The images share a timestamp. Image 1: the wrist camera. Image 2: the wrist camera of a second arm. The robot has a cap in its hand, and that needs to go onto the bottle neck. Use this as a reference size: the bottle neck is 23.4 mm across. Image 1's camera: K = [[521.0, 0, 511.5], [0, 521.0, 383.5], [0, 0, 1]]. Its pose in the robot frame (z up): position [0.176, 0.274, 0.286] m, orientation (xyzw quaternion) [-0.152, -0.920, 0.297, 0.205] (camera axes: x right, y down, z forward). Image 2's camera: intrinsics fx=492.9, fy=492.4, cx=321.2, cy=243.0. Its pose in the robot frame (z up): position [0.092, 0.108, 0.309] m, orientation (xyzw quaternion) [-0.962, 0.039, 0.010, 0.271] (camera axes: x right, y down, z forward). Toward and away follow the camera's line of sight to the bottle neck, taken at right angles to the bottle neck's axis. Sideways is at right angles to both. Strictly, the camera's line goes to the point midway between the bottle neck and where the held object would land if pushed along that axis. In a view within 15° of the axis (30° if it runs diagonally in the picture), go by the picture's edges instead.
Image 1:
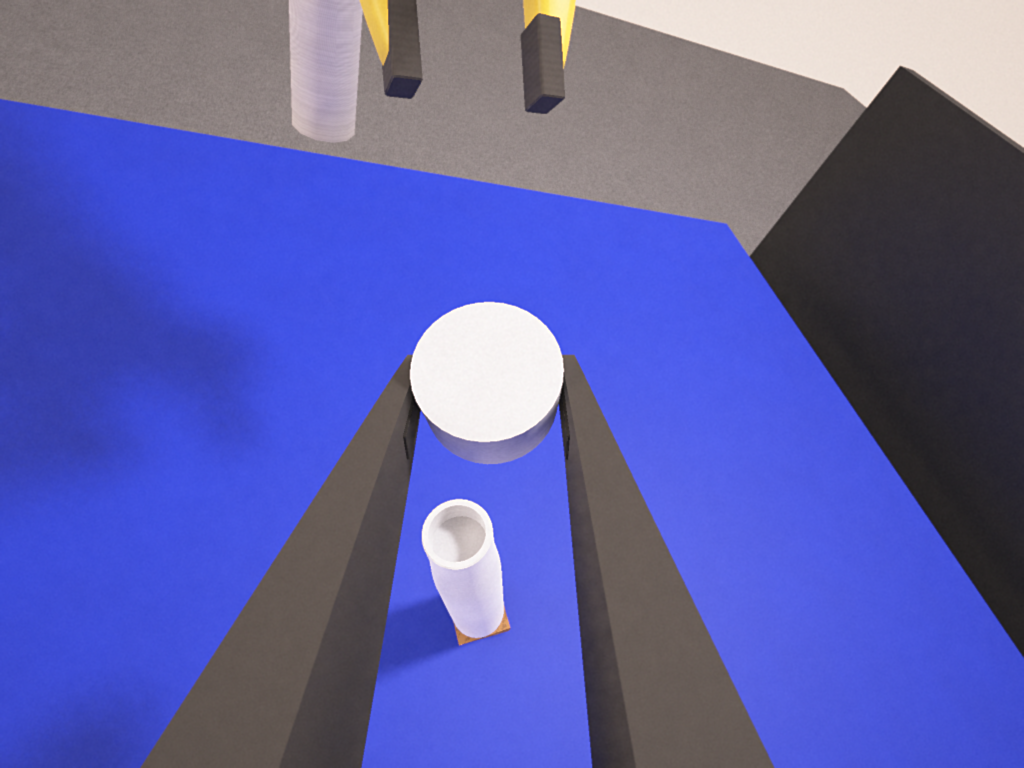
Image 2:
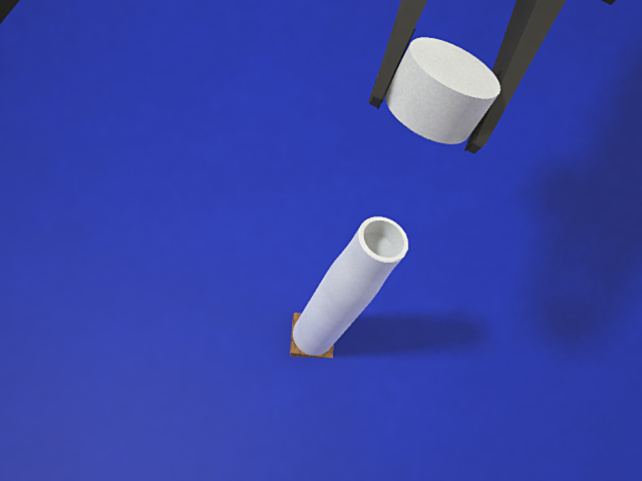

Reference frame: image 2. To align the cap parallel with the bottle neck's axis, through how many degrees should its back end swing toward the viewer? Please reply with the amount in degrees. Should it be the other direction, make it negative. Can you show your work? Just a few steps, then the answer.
If it were straight, the cap would be seen about 52° from end-on
It's seen about 63° from end-on
Its back end leans 63 - 52 = 11° away from the viewer, so its leading end points toward the viewer
Answer: 11
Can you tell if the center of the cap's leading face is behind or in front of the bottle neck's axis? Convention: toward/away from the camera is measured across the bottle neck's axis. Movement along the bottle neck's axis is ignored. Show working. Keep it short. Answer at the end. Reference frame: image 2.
Image 2: leading end at (427, 113), bottle neck at (384, 238)
Image 1: leading end at (491, 399), bottle neck at (457, 532)
Let g be the gap along the axis, d the offset away from image 2's camera, and s the offset to the right in image 2
s ≈ -12.4 mm
In image 2 it looks 39.2 mm out along the axis: 0.62 g + 0.79 d + 0.04 s = 39.2
In image 1 it looks 24.7 mm out along the axis: 0.33 g - 0.83 d + 0.46 s = 24.7
Solving: g = 73.5 mm, d = -7.4 mm
Answer: In front
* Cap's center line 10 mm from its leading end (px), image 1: (488, 381)
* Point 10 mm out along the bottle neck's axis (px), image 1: (454, 522)
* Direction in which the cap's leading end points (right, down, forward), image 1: [0.02, 0.39, 0.92]
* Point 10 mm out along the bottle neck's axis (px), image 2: (392, 226)
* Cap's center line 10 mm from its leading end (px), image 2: (444, 85)
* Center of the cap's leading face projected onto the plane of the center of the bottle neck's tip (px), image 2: (352, 234)
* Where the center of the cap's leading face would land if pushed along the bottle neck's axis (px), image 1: (498, 517)
